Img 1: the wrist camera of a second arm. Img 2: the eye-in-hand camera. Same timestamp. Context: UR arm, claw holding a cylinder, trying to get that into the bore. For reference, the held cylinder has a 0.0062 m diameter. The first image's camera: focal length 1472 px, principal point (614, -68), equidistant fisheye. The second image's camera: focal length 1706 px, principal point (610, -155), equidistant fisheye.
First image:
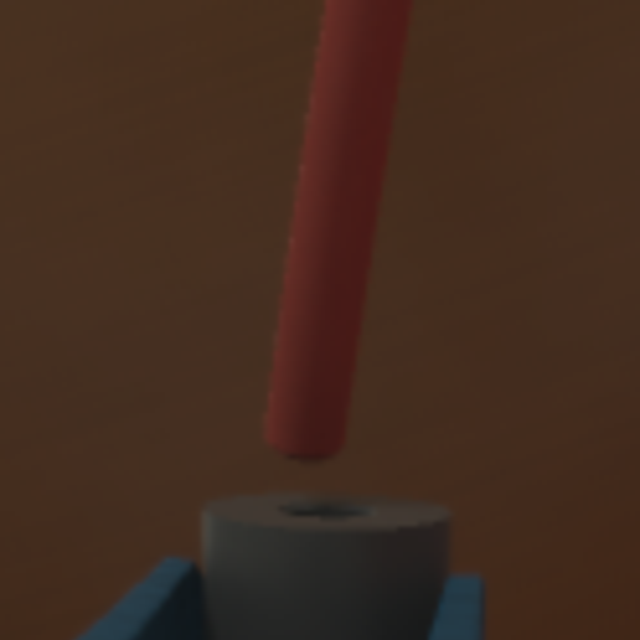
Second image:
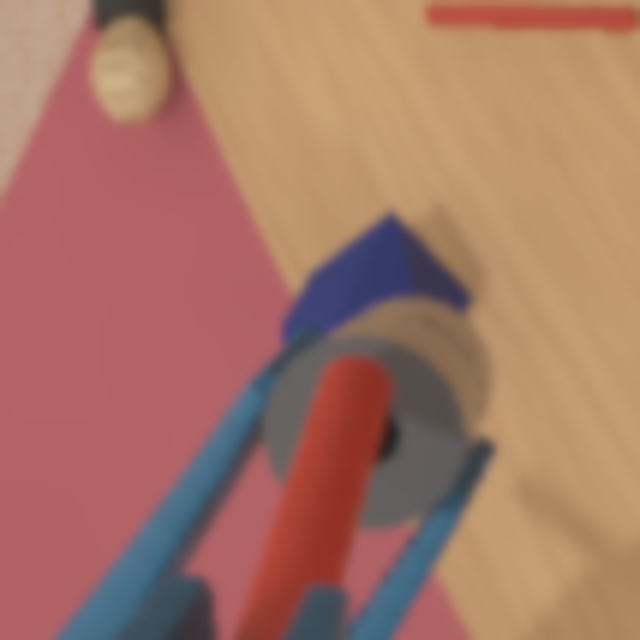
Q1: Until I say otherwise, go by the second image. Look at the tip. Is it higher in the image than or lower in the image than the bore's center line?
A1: higher

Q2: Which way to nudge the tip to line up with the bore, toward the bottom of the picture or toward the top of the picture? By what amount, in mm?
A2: down, 5 mm

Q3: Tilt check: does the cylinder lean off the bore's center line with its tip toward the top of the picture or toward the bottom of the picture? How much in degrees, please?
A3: up, 20°

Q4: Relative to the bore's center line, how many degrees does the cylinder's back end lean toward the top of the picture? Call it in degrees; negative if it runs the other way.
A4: -20
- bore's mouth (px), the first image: (327, 510)
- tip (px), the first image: (303, 448)
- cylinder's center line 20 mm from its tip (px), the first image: (337, 203)
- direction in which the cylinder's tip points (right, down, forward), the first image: [-0.18, 0.98, 0.05]
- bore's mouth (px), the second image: (363, 434)
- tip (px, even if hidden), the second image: (357, 382)
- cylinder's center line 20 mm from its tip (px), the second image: (322, 498)
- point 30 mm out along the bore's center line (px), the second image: (305, 499)
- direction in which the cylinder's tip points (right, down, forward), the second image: [0.00, -0.16, 0.99]
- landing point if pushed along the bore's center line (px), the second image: (363, 376)
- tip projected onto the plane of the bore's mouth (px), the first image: (303, 500)

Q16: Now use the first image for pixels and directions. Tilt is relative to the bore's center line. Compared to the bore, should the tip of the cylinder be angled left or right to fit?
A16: Right.

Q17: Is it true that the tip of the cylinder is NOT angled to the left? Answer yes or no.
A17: no
